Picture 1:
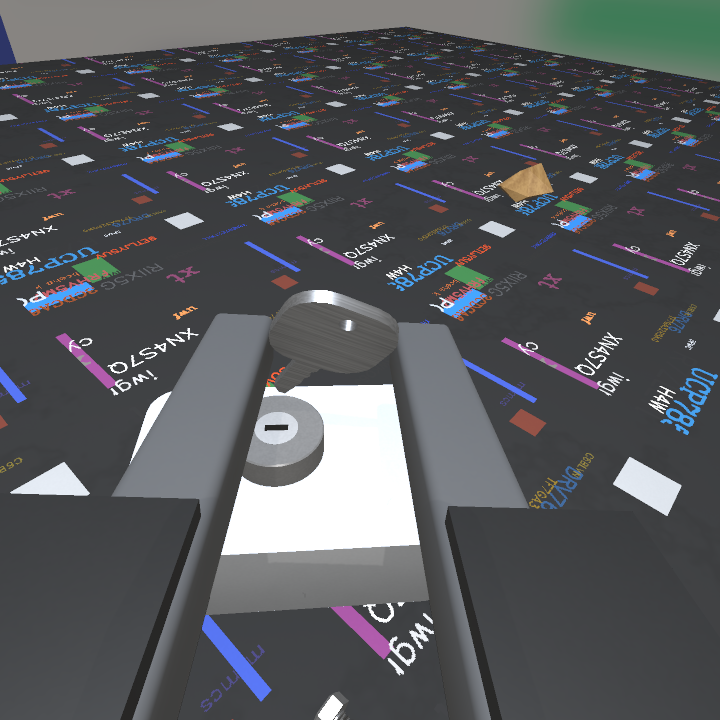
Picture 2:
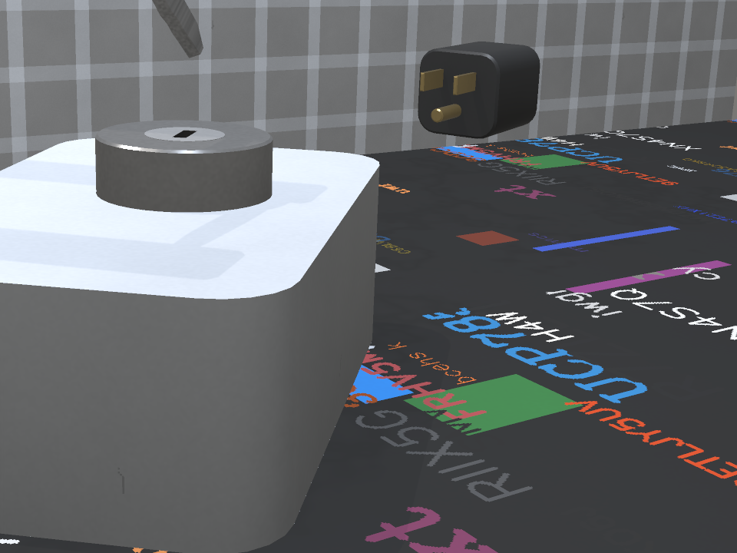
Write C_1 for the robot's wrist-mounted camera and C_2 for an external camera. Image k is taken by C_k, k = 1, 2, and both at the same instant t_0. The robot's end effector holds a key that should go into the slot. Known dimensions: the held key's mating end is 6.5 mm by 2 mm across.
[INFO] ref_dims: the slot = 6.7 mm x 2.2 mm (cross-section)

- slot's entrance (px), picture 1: [276, 427]
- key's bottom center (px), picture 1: [282, 389]
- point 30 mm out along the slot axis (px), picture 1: [270, 346]
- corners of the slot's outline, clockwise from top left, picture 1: [264, 425], [288, 424], [288, 430], [264, 430]
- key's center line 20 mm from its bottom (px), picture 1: [309, 360]
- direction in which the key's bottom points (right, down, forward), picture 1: [-0.46, 0.40, 0.79]
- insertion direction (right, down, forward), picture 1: [-0.05, 0.76, 0.65]
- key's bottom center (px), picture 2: [196, 53]
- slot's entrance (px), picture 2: [184, 134]
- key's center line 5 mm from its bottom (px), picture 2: [180, 25]
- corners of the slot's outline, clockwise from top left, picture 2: [171, 137], [183, 130], [197, 131], [185, 138]
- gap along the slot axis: 13 mm
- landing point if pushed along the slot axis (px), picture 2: [196, 137]
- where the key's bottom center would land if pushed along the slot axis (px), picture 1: [284, 421]

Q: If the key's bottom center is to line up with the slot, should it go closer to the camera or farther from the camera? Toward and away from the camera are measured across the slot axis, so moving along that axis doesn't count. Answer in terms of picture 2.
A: farther

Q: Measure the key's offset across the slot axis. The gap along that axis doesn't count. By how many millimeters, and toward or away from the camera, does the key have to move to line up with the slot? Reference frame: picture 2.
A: 3 mm away from the camera.

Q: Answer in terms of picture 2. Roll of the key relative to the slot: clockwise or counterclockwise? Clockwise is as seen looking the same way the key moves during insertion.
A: clockwise

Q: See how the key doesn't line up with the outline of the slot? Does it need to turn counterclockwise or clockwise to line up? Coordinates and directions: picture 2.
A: counterclockwise

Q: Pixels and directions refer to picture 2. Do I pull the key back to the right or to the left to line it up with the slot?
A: left

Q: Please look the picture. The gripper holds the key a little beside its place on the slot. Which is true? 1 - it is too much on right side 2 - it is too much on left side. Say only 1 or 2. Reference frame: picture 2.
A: 1

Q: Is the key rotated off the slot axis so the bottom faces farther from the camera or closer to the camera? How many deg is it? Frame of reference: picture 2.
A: 18° farther

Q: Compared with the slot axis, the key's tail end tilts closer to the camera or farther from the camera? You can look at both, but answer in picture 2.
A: closer

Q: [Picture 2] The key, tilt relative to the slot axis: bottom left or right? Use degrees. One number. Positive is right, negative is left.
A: +28

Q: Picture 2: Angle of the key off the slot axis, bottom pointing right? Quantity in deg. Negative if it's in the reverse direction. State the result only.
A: +28

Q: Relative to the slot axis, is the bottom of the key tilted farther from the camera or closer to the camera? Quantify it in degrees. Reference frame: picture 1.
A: 26° farther

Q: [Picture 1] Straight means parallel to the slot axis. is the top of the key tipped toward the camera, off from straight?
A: yes

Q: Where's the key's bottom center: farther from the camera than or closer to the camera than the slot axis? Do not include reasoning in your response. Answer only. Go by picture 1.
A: farther

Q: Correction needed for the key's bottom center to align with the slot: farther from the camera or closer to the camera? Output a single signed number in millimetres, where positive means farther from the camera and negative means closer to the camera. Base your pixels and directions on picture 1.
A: -2

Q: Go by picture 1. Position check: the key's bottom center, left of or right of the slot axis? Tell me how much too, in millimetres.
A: 2 mm right

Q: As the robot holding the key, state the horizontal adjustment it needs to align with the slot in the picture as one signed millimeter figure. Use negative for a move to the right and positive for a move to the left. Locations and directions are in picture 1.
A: +2 mm
